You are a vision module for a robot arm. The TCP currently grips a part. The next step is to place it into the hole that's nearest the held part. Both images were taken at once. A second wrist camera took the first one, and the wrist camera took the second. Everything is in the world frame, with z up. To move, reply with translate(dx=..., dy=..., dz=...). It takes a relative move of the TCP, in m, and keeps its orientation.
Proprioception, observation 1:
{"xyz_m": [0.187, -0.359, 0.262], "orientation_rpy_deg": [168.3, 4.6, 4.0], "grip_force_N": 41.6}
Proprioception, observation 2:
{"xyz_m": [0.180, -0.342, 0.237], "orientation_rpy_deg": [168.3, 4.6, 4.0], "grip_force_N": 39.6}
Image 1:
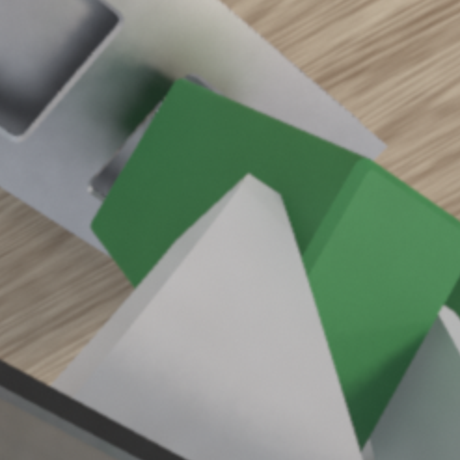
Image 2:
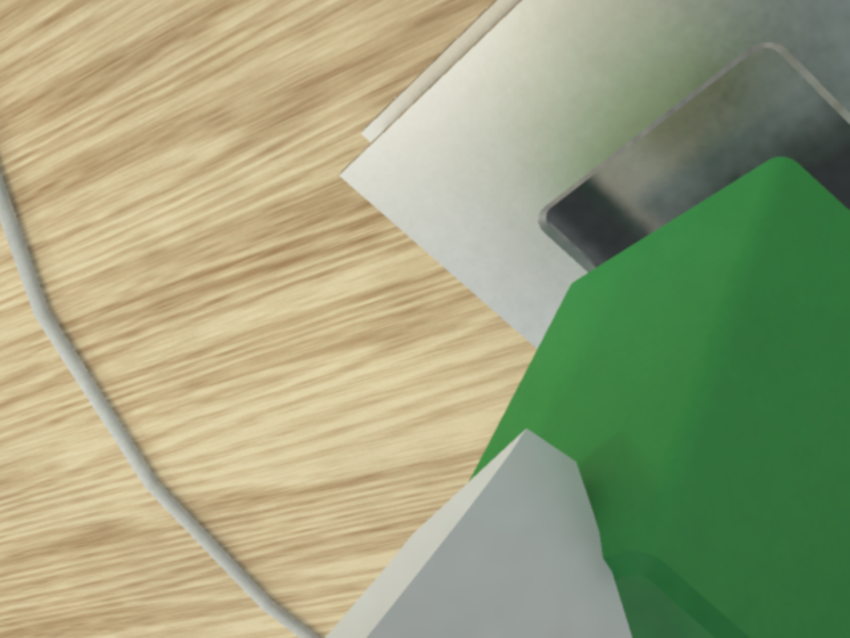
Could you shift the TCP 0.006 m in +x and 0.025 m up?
translate(dx=0.006, dy=0.000, dz=0.025)
